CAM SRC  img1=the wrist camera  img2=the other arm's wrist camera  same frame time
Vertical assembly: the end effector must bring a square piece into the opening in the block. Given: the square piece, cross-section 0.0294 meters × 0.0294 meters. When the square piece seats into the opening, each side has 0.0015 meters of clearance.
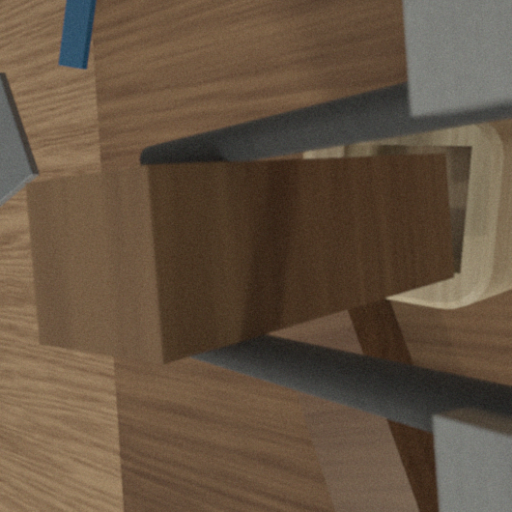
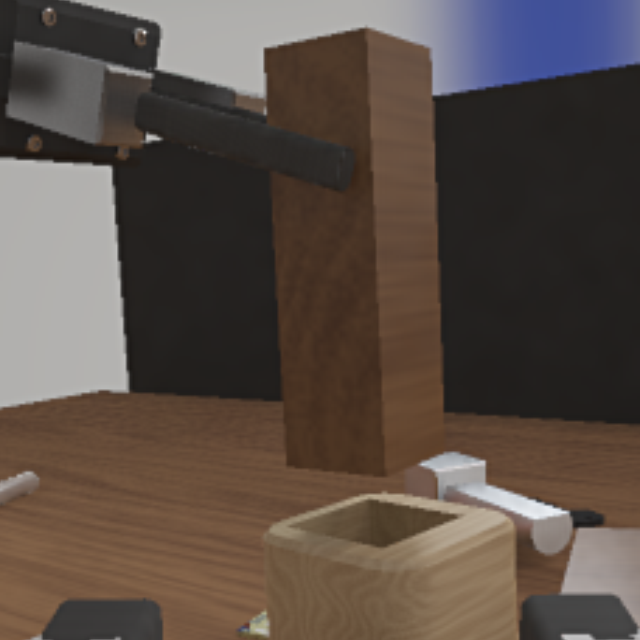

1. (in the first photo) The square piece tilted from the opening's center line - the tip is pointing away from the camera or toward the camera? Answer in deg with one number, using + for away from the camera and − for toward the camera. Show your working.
Tip at (385, 218)
50 mm back along its center line: (271, 236)
If it were straight, that would be at (271, 236)
The difference has a component of 0.0 px away from the camera
At about 4.26 px/mm, that's 0.0 / 4.26 = 0.0 mm
Its back end leans asin(0.0 / 50) = 0° that way
So: 0

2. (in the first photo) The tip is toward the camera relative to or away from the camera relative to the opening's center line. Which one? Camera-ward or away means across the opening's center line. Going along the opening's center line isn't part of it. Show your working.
The first photo: tip at (385, 218), opening at (399, 205)
The second photo: tip at (367, 460), opening at (375, 521)
Let g be the gap along the axis, d the offset away from the first photo's camera, and s the offset downward in the first photo
s ≈ 2.9 mm
In the first photo it looks 3.3 mm out along the axis: 0.41 g + 0.91 d - 0.02 s = 3.3
In the second photo it looks 15.5 mm out along the axis: 0.96 g - 0.13 d + 0.24 s = 15.5
Solving: g = 15.0 mm, d = -3.1 mm
So: toward

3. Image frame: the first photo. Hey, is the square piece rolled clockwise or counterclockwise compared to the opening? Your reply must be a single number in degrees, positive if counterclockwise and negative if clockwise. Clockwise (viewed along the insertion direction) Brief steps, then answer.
Across its tip, its midline runs from (381, 160) to (390, 276)
Matched to the opening, that would run from (390, 160) to (381, 275)
So it's rolled about 8° counterclockwise
So: 8
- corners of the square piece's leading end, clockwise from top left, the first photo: (325, 166), (445, 153), (454, 277), (334, 275)
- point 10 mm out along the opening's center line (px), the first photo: (381, 207)
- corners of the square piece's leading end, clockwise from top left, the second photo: (286, 467), (351, 445), (445, 453), (385, 477)
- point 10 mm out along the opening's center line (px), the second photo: (373, 482)
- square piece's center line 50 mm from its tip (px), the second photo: (358, 263)
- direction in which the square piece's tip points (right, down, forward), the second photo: [0.05, 0.99, 0.12]
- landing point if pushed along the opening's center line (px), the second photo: (369, 517)
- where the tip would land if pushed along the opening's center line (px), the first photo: (413, 214)
